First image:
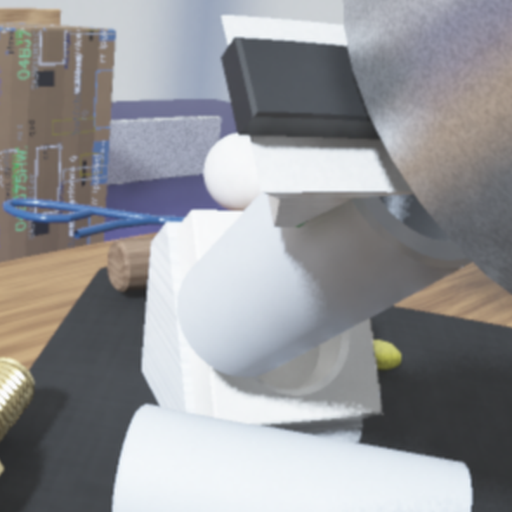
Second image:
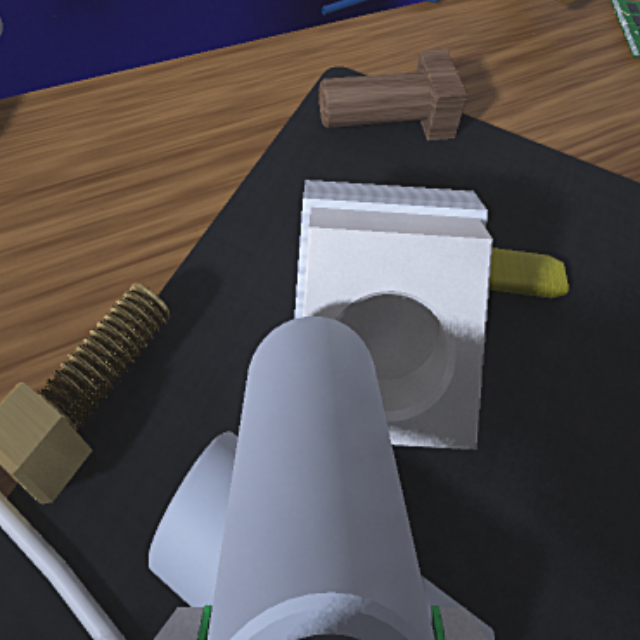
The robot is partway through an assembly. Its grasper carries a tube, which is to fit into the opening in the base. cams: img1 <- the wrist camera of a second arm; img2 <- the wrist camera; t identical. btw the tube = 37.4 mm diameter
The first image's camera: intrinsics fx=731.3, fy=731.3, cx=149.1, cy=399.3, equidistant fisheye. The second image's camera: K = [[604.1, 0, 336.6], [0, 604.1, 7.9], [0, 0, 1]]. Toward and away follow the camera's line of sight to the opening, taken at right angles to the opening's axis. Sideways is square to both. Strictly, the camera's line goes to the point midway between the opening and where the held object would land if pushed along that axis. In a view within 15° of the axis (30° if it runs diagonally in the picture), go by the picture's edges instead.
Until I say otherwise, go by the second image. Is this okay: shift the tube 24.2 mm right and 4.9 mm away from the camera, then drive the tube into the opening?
No. Tilt the tube's back end 3 degrees left and 4 degrees away from the camera, pivoting on its leading end. Then make that move, and push it straight in.
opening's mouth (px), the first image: (291, 329)
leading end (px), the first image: (239, 312)
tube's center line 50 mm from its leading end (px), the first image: (325, 246)
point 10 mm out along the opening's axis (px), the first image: (305, 322)
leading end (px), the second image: (311, 381)
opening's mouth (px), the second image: (389, 356)
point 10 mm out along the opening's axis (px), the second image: (393, 376)
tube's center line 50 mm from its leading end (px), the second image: (316, 520)
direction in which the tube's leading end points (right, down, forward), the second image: [-0.06, 0.04, 1.00]
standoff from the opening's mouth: 17.7 mm
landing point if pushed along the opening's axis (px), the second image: (313, 346)
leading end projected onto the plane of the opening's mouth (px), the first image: (218, 326)

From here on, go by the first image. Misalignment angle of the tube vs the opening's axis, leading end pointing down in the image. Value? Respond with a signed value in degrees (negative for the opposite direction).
2

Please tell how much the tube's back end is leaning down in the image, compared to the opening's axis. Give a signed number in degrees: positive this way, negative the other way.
-2
